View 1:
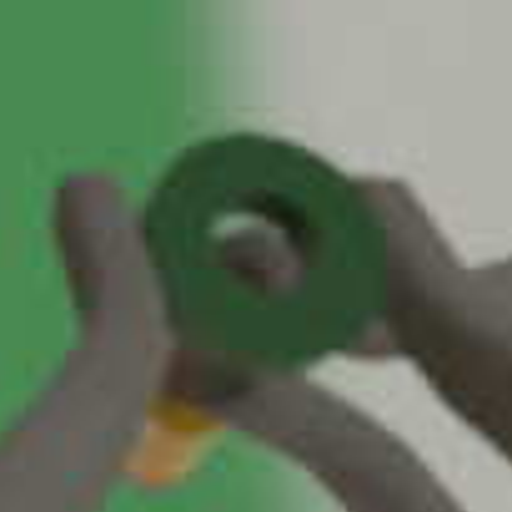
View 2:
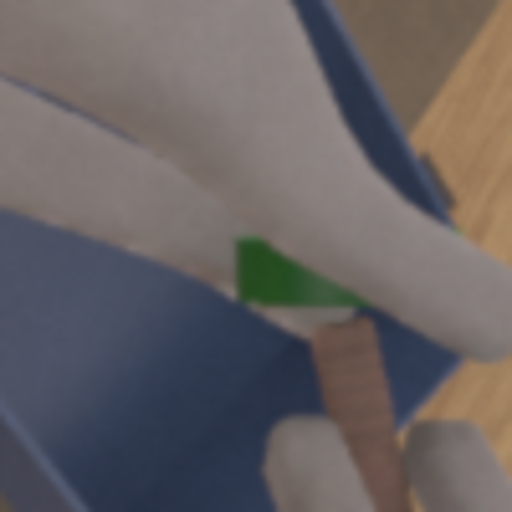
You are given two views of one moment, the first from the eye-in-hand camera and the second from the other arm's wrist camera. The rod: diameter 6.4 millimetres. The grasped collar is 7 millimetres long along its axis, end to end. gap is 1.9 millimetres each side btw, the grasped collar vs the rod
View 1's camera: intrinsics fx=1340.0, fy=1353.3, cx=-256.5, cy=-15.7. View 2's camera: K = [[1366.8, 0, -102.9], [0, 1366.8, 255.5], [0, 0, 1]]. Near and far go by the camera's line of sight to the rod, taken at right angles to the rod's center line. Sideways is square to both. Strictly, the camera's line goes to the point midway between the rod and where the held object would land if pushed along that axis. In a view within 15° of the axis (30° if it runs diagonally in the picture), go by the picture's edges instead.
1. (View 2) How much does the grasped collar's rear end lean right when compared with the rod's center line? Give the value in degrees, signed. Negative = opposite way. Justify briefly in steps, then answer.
Leading end at [348, 297]
10 mm back along its center line: [344, 202]
If it were straight, that would be at [328, 205]
The difference has a component of 16.2 px right
At about 9.93 px/mm, that's 16.2 / 9.93 = 1.6 mm
Its rear end leans asin(1.6 / 10) = 9° that way, so its leading end points left
=> +9
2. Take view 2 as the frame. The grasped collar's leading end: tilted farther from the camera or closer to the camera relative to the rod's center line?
farther
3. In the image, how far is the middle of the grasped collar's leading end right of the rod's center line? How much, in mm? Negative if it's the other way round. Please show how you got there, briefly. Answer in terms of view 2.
Leading end at [348, 297], rod at [339, 321]
Gap along the axis ≈ 2.4 mm
Pushed straight on, it lands at [353, 319]
Its miss has a component of 13.9 px right
Scale that way ≈ 9.95 px/mm
Offset = 13.9 / 9.95 = 1.4 mm
=> +1.4
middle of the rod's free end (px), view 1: [240, 283]
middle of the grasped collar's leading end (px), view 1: [245, 264]
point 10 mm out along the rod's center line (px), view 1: [253, 257]
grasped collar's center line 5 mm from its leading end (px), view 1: [262, 246]
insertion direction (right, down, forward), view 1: [0.19, 0.44, 0.88]
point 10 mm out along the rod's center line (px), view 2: [319, 229]
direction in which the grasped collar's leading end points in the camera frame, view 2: [0.06, 1.00, 0.05]
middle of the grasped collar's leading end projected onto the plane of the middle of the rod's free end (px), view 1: [242, 270]
